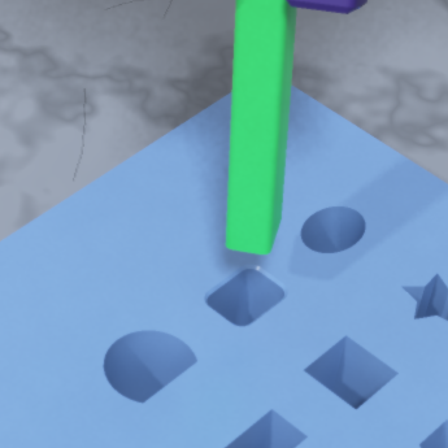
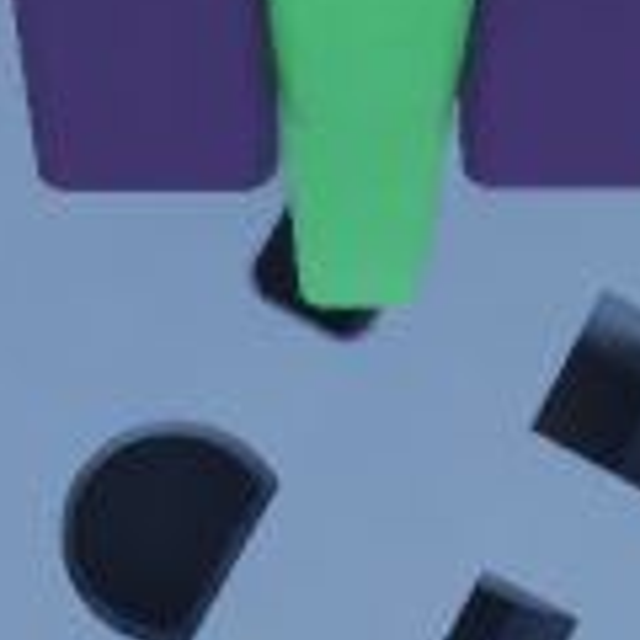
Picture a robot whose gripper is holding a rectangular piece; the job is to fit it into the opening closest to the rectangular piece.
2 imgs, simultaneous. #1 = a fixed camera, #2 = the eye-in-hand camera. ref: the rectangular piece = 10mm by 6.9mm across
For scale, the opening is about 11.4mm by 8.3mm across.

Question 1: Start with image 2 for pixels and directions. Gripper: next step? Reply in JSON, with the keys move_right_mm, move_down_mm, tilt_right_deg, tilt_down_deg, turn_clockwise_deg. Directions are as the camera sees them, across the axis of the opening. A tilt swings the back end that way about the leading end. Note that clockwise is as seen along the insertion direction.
{"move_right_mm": 0.3, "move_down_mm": -0.8, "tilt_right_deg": 5, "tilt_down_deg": 4, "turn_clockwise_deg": 29}
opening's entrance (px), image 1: (246, 294)
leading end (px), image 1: (253, 231)
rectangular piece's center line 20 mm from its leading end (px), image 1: (260, 121)
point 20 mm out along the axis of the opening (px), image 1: (261, 203)
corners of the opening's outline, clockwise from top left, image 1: (202, 298), (250, 262), (289, 291), (241, 328)
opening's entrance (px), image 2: (343, 235)
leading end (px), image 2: (360, 218)
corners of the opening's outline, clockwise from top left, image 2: (329, 126), (444, 189), (358, 346), (242, 281)
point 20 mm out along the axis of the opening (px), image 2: (375, 191)
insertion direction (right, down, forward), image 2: [-0.11, 0.27, 0.96]
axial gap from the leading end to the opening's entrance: 14.9 mm
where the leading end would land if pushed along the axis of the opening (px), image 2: (338, 248)
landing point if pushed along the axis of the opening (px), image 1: (243, 298)
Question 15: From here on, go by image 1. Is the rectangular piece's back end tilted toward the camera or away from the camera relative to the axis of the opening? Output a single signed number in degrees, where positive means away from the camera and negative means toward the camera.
5
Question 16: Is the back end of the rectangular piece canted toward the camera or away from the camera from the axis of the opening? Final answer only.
away
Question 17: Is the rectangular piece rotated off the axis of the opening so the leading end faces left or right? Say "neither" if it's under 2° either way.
right
